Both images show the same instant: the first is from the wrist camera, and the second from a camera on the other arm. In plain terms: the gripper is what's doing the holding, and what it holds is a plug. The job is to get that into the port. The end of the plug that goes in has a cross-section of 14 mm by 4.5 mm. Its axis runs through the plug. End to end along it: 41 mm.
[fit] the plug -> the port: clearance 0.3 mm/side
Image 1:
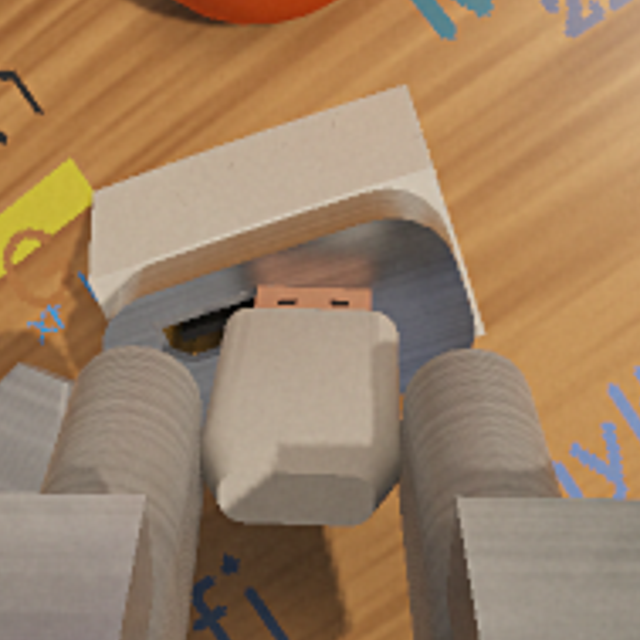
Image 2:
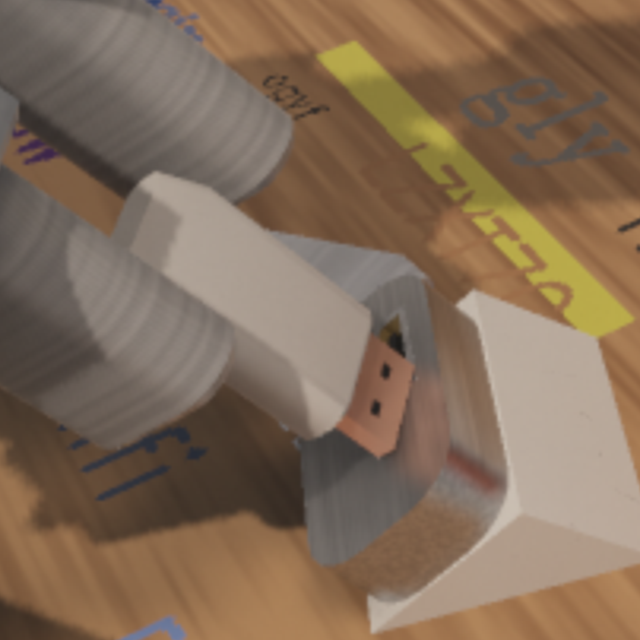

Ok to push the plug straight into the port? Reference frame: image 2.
No. Tilt the plug's back end 3° closer to the camera, pivoting on its tip. Turn it 20° counterclockwise, as seen from its back end. Shift the plug 0.6 cm up in the image and 1.1 cm farther from the camera. Then guide it straight in.
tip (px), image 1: (314, 302)
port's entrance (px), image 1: (222, 327)
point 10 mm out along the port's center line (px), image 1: (216, 365)
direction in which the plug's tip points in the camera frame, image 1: [0.06, -0.61, 0.79]
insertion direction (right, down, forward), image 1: [0.02, -0.59, 0.81]
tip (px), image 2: (393, 414)
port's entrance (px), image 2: (390, 357)
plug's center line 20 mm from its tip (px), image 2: (272, 325)
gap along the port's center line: 0.0 cm
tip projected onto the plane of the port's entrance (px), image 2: (396, 416)
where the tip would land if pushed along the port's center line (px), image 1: (314, 301)
